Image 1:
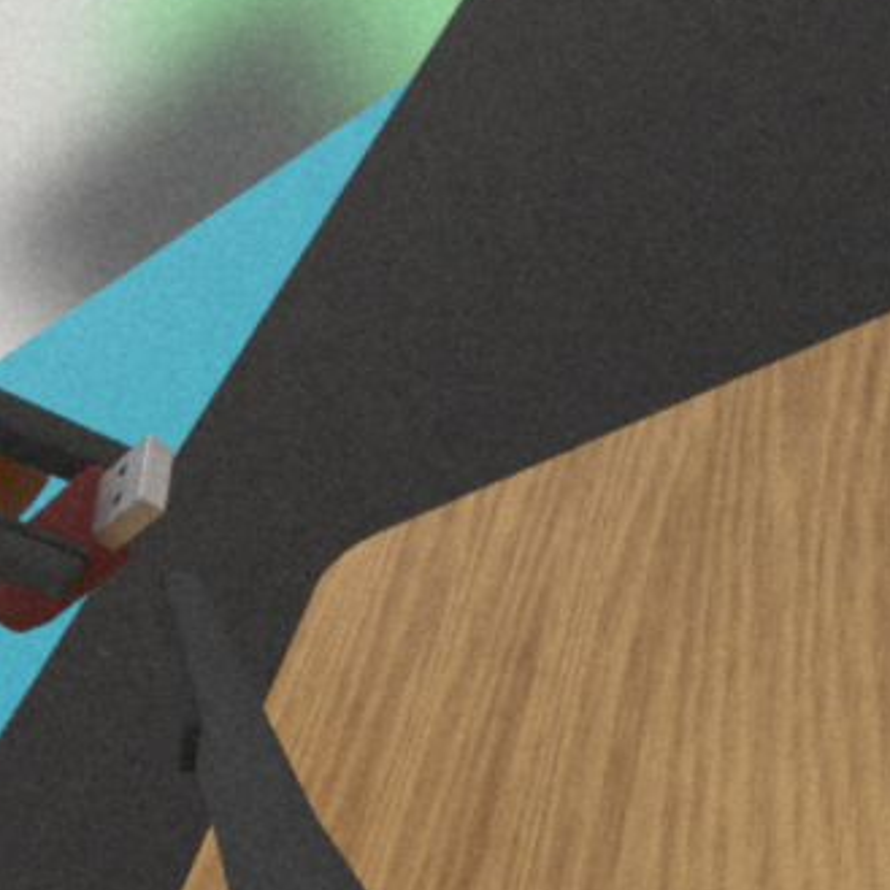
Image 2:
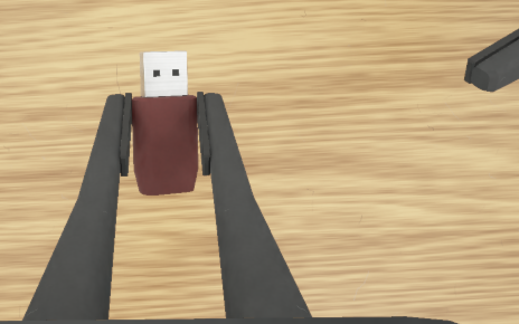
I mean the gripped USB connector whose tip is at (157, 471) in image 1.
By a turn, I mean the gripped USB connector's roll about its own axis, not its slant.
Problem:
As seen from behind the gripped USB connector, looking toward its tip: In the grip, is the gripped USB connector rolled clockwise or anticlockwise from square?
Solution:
clockwise
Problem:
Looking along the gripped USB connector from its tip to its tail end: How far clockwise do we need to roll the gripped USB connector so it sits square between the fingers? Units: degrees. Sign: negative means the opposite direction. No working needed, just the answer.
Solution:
+18
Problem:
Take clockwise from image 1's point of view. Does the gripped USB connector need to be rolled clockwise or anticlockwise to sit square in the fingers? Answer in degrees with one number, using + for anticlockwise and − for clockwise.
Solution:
-18
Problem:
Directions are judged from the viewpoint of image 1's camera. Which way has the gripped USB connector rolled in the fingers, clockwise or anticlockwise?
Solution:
anticlockwise
